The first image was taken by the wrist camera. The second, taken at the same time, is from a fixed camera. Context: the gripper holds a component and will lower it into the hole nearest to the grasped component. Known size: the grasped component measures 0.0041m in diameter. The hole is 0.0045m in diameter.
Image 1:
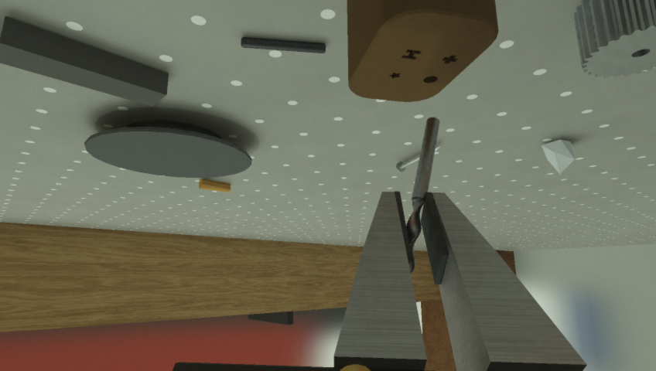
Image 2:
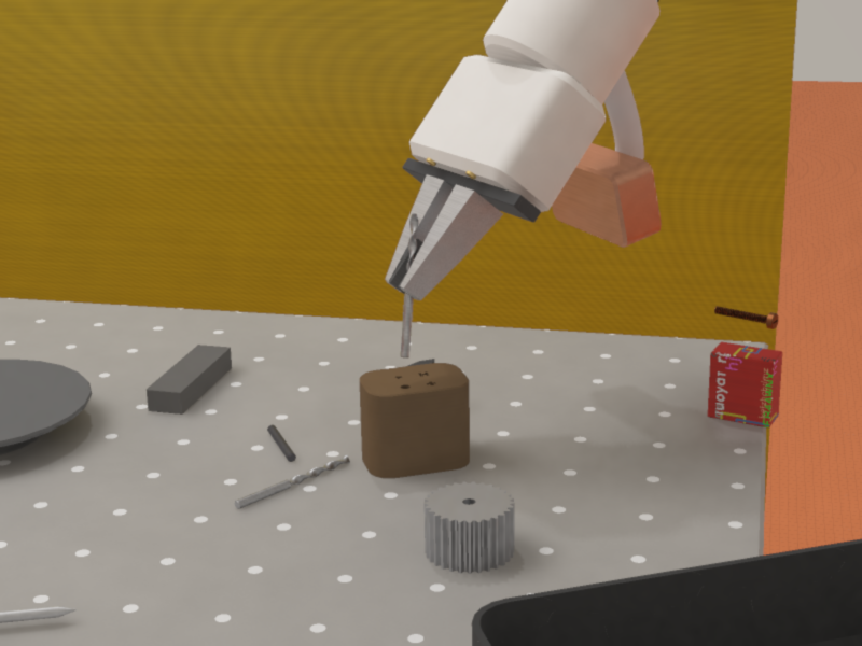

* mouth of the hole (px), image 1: (430, 79)
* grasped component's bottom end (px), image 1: (433, 120)
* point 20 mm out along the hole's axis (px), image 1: (434, 138)
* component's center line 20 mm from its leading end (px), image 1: (423, 174)
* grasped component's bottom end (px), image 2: (404, 357)
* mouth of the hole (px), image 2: (405, 386)
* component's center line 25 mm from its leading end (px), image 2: (408, 301)
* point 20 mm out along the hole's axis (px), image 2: (404, 345)
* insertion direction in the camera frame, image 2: [0.02, 0.94, 0.33]
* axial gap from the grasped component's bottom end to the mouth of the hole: 14 mm
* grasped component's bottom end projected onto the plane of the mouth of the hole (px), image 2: (405, 386)
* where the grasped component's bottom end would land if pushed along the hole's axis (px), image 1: (430, 79)
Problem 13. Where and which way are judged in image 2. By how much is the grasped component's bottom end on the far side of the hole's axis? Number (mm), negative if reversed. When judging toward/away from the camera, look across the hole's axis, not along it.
0
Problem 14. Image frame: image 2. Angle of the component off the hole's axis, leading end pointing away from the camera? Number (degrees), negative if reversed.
-20
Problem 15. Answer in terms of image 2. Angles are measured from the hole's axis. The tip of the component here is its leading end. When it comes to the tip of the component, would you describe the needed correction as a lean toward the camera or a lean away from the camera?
Away
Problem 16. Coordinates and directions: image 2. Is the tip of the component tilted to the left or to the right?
The tip is tilted to the left.
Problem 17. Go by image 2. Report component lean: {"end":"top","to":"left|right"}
{"end":"top","to":"right"}
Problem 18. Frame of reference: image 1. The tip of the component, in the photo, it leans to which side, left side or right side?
right
